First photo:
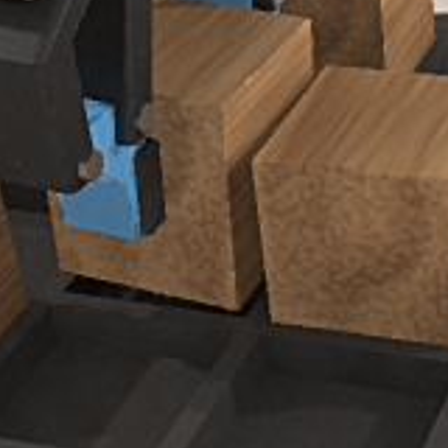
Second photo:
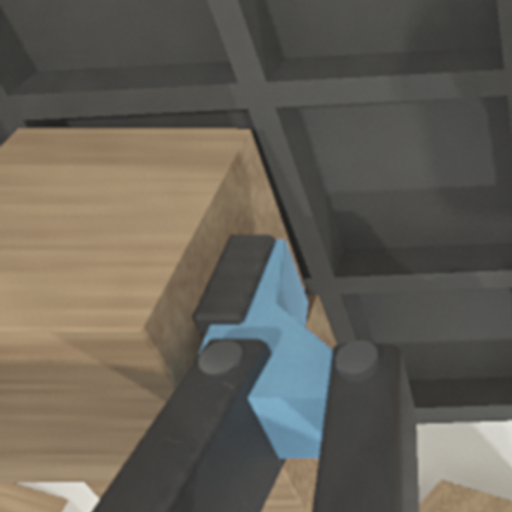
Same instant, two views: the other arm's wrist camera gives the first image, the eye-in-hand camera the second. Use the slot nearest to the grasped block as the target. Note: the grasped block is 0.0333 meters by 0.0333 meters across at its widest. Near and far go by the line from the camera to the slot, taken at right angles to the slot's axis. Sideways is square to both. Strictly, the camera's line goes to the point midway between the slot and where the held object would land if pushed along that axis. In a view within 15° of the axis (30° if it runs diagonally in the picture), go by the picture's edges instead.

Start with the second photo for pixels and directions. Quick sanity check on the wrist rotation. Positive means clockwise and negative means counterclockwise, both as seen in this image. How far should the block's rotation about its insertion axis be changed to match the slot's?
-3°
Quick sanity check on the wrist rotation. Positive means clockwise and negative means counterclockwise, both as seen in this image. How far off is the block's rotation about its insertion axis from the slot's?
3°
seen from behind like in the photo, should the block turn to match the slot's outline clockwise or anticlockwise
anticlockwise
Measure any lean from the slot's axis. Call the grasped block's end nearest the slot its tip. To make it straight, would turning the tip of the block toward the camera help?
No
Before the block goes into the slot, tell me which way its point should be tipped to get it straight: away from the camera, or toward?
Away
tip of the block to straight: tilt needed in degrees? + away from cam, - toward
+2°
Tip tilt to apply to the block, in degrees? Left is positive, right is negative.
-2°
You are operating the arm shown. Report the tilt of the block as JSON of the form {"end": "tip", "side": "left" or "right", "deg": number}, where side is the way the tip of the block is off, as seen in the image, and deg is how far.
{"end": "tip", "side": "left", "deg": 2}
